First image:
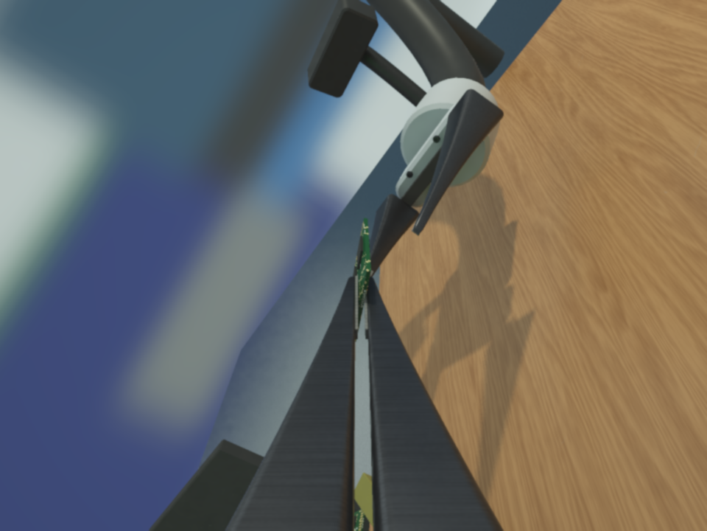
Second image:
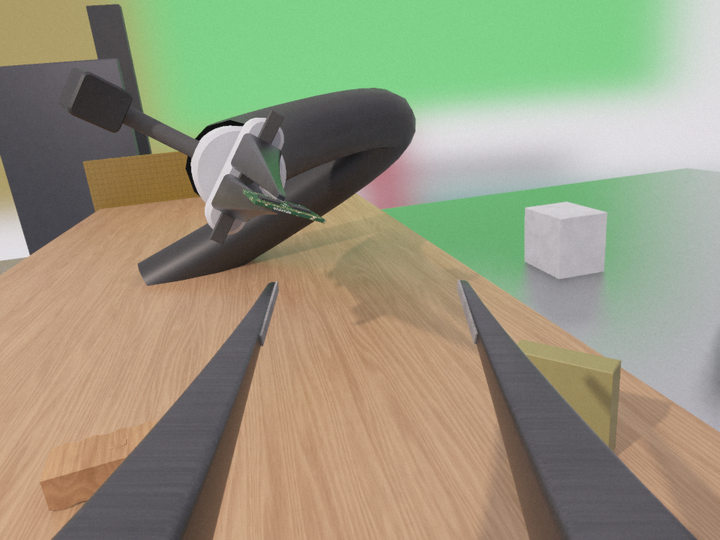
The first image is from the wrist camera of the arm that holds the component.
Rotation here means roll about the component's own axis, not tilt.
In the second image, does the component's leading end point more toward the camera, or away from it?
Toward
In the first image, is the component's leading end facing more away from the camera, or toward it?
Away
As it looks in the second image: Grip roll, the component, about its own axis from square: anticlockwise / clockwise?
Anticlockwise
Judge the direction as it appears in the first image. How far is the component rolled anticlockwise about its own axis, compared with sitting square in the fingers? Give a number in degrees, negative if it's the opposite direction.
-10
